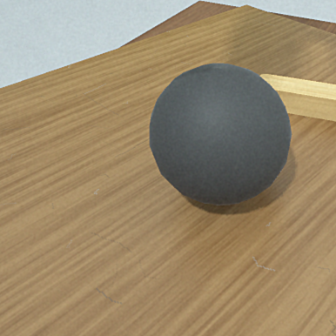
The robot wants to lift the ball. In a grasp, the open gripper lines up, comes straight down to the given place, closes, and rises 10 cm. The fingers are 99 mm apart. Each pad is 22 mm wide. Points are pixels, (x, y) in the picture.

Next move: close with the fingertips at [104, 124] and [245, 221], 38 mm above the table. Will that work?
No.
